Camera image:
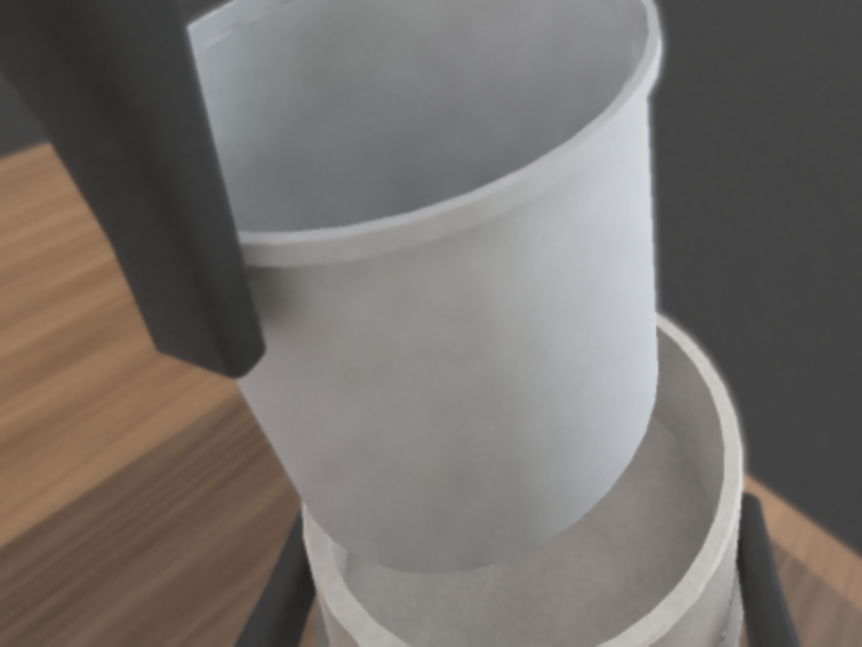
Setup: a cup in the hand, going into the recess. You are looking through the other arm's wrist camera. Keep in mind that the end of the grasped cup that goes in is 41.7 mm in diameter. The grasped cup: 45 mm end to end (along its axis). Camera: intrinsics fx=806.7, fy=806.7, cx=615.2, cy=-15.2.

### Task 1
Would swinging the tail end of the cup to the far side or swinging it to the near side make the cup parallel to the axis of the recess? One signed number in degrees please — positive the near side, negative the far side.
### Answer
-1

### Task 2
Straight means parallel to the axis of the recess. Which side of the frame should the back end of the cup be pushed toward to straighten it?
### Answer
Right

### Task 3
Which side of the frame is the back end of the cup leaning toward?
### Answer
Left

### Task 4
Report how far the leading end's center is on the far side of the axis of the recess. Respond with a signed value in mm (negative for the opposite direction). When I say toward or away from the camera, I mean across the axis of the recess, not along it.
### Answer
3.3

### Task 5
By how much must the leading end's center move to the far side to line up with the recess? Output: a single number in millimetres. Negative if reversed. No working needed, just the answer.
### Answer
-3.3
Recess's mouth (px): [527, 437]
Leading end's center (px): [478, 376]
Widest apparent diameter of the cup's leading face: 388 px
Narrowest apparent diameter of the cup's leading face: 300 px
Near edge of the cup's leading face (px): [489, 565]
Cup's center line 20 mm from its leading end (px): [444, 247]
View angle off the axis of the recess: 37°
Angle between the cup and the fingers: 6°
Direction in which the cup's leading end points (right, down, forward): [0.10, 0.89, 0.44]
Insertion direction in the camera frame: [0.00, 0.91, 0.41]
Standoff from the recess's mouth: 7.4 mm
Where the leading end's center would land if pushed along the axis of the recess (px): [482, 420]
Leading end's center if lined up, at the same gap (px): [524, 392]
